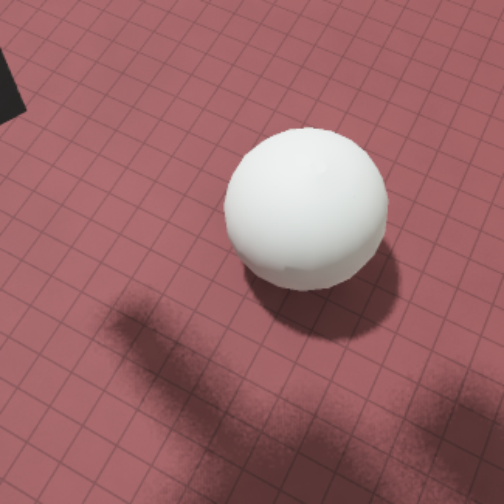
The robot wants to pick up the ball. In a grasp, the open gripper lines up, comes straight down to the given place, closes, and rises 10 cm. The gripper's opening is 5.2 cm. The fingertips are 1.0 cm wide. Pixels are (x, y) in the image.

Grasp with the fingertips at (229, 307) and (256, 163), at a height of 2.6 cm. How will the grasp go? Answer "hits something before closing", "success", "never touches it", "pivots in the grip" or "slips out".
hits something before closing
